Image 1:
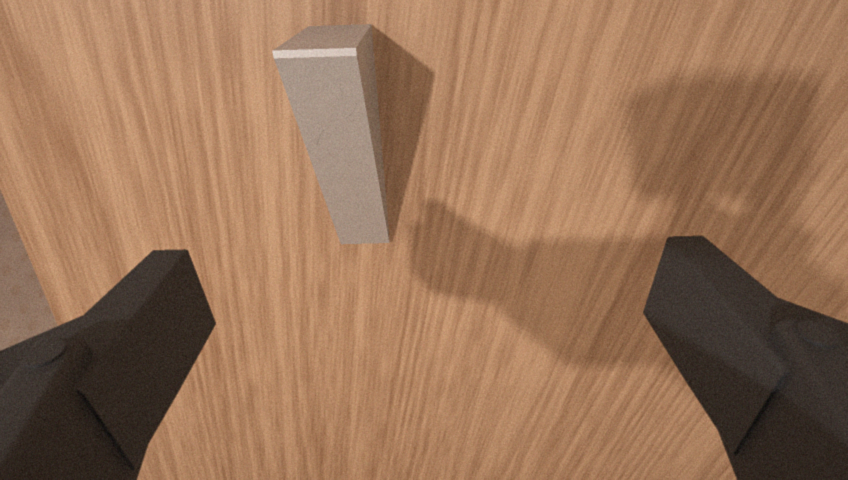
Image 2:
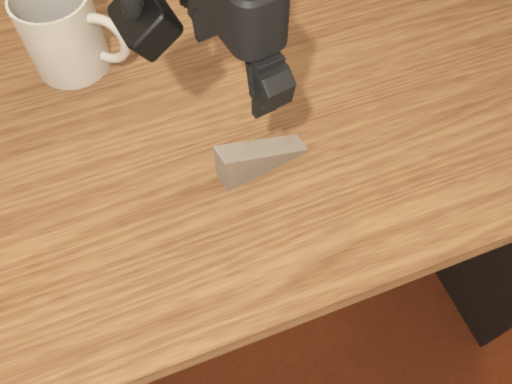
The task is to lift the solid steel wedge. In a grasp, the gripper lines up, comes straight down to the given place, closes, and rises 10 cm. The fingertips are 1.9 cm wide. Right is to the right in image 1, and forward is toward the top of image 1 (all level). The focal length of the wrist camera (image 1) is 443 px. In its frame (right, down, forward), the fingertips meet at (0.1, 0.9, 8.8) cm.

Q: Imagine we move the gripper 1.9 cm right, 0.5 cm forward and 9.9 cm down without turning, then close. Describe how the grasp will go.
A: A finger hits the solid steel wedge on the way in.

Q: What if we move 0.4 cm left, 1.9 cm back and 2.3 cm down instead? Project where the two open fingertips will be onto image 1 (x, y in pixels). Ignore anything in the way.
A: (243, 291) and (581, 282)

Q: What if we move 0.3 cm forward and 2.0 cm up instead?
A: (147, 352) and (715, 338)
